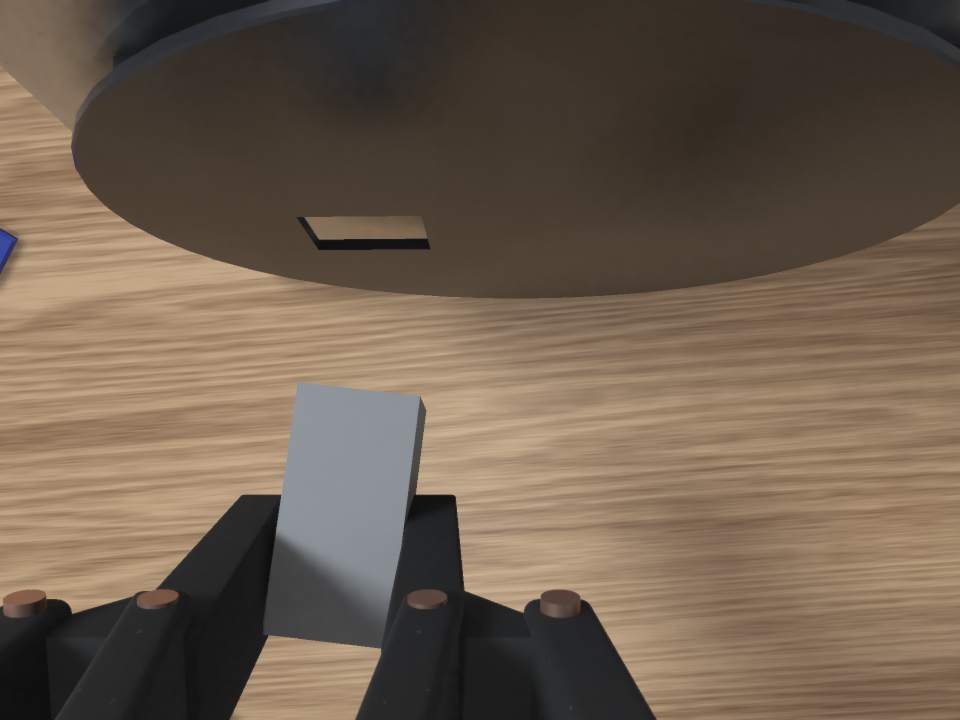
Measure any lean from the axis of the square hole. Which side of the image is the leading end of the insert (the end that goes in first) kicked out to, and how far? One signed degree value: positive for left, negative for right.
-7°
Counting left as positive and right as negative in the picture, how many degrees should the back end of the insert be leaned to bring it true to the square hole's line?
-7°
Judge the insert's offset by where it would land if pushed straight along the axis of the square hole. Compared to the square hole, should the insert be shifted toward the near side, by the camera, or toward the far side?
Toward the near side, 1.7 mm.
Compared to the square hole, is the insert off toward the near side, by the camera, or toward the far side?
Toward the far side, 1.7 mm.
